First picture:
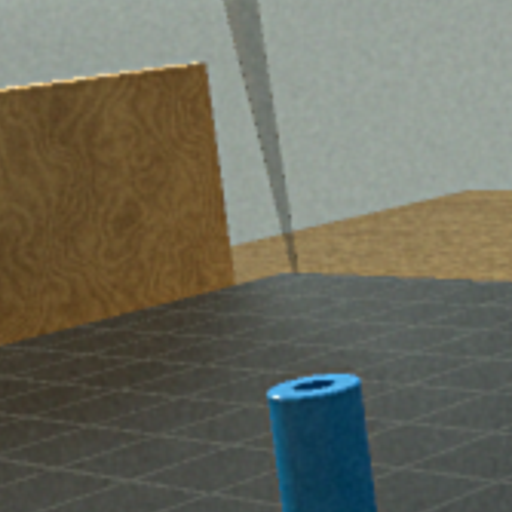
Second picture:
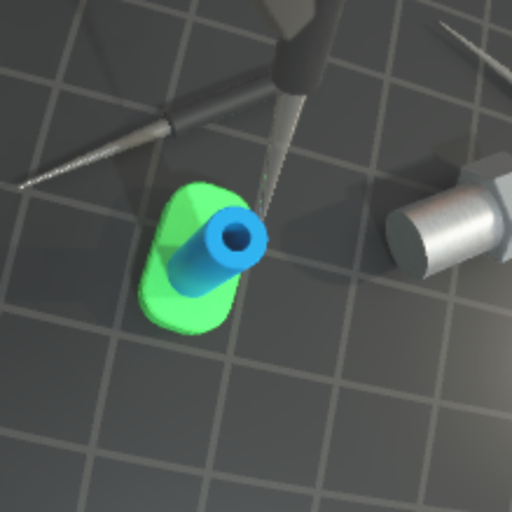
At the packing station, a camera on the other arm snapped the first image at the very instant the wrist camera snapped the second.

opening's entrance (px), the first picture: [314, 385]
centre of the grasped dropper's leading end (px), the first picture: [296, 273]
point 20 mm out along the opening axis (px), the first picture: [299, 271]
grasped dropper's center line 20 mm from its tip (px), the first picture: [274, 168]
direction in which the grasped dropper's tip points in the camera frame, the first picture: [0.09, 0.90, 0.42]
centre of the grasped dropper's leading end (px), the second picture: [260, 219]
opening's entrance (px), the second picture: [236, 237]
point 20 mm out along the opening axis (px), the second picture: [258, 219]
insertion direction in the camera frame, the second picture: [-0.34, 0.17, 0.93]
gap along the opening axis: 19.7 mm
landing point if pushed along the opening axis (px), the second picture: [239, 236]
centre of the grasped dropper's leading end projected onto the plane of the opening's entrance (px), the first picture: [310, 385]

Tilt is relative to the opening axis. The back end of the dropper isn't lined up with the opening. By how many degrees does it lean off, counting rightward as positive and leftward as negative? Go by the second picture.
-9°

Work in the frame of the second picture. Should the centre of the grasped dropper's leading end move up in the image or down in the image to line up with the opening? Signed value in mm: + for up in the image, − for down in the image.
-0.1

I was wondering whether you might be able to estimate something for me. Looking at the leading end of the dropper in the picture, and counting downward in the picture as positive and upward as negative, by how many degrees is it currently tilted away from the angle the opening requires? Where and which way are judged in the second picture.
+16°

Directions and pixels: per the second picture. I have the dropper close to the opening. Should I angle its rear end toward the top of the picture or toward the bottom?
Bottom
